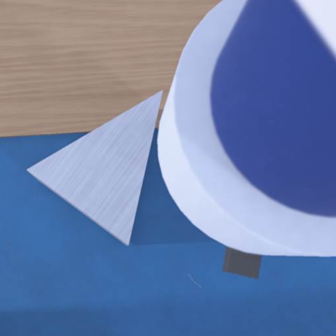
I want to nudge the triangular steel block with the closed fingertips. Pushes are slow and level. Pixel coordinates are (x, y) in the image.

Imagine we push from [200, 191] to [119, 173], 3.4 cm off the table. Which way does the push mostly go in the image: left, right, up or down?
left

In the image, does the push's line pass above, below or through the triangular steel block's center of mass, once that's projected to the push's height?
Through it

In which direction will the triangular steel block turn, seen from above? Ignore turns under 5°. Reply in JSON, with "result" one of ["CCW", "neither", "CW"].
{"result": "neither"}
